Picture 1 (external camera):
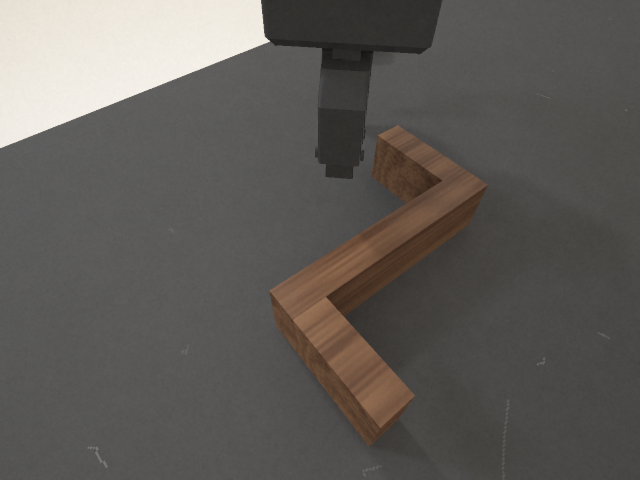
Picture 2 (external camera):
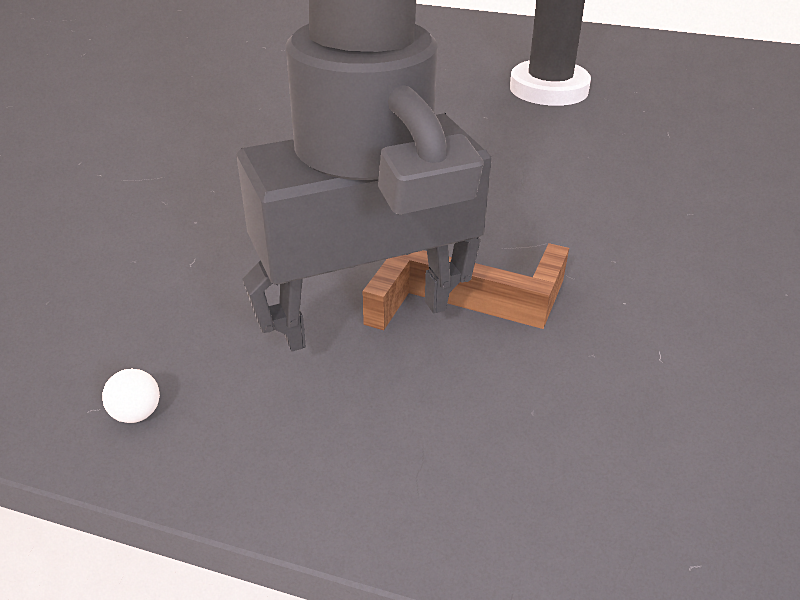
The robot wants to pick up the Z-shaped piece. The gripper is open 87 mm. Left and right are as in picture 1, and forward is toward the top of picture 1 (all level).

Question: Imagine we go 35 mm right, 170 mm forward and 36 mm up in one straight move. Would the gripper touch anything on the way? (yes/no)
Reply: no
